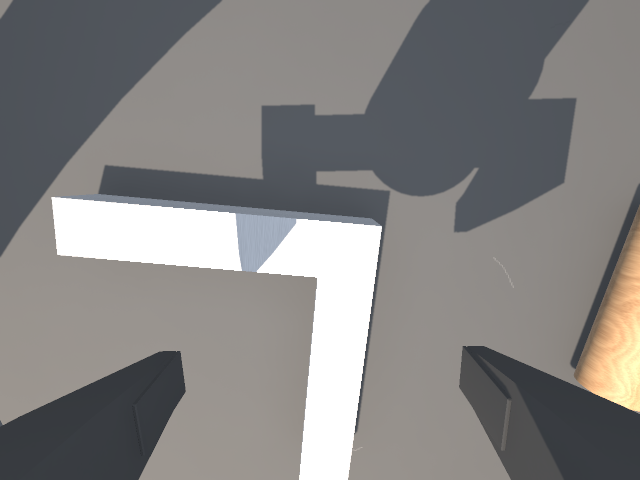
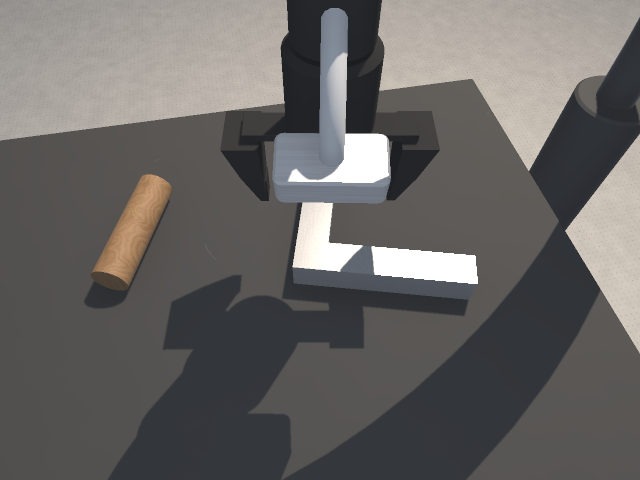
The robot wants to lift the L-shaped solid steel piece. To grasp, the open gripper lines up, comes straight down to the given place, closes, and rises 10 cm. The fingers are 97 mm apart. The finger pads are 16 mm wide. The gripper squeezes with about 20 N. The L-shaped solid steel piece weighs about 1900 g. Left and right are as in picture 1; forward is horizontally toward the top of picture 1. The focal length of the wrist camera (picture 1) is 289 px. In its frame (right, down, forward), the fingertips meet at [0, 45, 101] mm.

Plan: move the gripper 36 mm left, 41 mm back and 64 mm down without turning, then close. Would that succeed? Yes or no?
No

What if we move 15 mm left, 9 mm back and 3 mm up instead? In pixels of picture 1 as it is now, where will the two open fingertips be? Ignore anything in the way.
[140, 400] and [419, 395]

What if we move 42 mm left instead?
[65, 370] and [340, 366]

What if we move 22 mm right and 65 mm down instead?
[274, 297] and [444, 294]

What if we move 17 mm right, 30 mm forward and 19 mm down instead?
[241, 272] and [487, 267]

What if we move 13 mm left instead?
[146, 370] and [422, 366]

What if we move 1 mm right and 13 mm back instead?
[189, 401] and [459, 397]

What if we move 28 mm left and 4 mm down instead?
[111, 364] and [377, 359]
